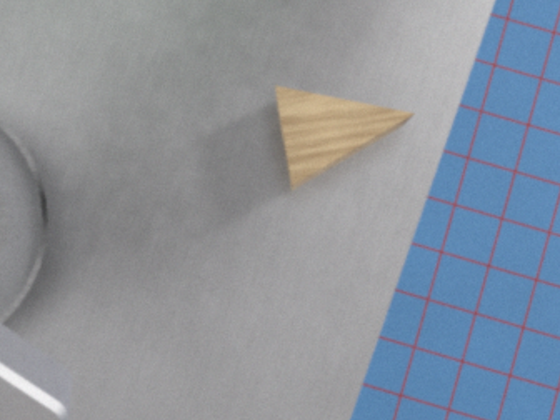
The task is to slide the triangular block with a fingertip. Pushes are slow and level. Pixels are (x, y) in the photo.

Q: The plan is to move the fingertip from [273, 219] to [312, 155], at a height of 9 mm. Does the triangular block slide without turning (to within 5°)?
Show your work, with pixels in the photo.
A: In the photo, it goes mostly up.
The center of mass is at [325, 133].
The push's line passes through the center of mass.
Pushing up, through the center of mass, slides it with almost no turn.
Answer: Yes
